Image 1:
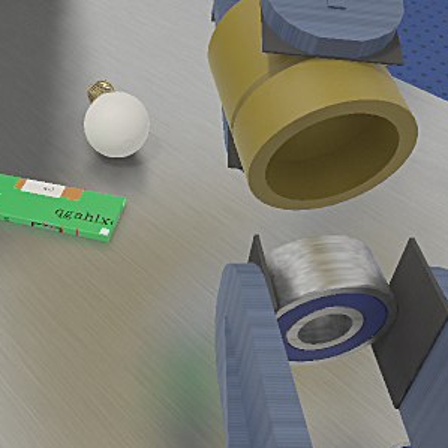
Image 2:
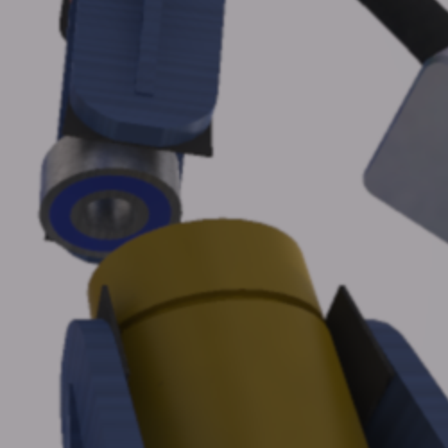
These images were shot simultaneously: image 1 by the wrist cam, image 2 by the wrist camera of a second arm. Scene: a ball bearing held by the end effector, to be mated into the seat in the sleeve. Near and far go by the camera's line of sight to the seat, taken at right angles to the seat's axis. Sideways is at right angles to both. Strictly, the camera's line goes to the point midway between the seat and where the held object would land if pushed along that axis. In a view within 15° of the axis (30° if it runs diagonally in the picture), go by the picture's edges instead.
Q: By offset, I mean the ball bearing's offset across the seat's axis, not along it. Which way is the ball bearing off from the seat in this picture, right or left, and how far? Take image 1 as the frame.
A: Left, 11.5 mm

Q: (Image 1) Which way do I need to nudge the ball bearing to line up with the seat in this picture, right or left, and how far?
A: Right, 11.5 mm
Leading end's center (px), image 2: (109, 215)
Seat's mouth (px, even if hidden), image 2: (192, 283)

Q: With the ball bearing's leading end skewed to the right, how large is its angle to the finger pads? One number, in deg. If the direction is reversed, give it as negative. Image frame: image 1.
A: -7
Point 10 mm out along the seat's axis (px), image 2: (180, 229)
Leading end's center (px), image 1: (305, 279)
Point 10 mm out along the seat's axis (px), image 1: (350, 204)

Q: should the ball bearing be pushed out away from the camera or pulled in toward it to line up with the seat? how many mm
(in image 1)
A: pulled in toward the camera, 3.0 mm
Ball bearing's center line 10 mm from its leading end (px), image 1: (324, 328)

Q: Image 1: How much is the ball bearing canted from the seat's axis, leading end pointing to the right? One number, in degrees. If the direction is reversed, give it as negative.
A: -2

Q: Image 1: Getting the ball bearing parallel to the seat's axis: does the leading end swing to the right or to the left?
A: Right

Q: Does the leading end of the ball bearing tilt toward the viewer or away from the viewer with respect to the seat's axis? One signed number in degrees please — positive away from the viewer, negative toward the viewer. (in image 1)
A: +6
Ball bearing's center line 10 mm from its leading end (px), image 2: (108, 172)
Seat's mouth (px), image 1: (331, 160)
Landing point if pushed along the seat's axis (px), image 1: (273, 191)
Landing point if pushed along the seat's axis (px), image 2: (125, 314)
